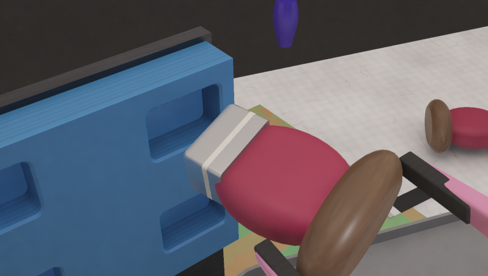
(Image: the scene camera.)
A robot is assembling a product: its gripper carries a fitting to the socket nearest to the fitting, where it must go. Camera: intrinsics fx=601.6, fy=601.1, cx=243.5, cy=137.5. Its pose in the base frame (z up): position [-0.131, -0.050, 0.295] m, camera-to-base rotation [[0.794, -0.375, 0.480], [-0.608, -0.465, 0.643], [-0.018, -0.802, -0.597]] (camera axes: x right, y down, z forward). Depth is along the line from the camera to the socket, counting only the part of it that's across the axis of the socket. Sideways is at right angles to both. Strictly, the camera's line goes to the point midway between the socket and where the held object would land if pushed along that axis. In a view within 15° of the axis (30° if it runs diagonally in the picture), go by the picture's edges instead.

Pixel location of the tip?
[210, 144]
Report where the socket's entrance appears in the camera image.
[186, 123]
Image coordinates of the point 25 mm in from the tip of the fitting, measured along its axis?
[267, 174]
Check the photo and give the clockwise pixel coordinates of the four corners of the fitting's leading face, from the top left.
[230, 102], [234, 135], [189, 185], [182, 154]
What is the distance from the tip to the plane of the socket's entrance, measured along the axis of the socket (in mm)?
14
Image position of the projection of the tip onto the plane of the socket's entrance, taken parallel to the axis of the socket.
[188, 126]
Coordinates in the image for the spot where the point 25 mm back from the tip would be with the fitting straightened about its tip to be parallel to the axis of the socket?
[252, 179]
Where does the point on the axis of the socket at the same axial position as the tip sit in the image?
[208, 140]
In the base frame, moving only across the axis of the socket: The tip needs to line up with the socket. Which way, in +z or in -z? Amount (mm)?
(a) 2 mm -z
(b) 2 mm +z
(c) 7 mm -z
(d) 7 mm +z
b
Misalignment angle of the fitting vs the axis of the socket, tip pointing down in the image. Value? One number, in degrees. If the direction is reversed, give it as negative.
11
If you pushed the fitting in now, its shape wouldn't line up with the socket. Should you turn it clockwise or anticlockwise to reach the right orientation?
Turn it clockwise.
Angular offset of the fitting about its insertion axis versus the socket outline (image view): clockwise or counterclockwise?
counterclockwise
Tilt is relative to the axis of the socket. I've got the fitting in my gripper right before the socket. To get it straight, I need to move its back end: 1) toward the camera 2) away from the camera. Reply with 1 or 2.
1
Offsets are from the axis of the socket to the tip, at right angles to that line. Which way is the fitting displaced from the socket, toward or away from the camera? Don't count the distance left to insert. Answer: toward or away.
away
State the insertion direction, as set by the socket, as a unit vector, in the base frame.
[0.00, 1.00, 0.00]
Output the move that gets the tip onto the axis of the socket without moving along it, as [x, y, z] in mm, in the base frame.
[-0.8, 0.0, 2.0]
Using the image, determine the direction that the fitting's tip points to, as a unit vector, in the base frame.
[-0.30, 0.95, 0.10]
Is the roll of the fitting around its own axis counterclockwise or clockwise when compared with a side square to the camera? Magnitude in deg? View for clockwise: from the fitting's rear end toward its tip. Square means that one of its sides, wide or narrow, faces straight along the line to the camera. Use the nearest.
30 degrees clockwise
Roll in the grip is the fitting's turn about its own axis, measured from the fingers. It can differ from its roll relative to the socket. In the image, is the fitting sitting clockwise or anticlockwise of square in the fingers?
clockwise
